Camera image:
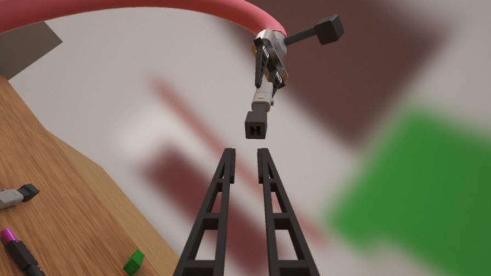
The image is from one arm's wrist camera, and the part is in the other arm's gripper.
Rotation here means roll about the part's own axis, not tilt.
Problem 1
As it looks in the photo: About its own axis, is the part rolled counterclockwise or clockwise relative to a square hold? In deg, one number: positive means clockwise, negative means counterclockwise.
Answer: +26
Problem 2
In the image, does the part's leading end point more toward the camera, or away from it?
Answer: toward
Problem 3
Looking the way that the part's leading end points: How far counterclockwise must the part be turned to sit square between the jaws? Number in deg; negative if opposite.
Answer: -26
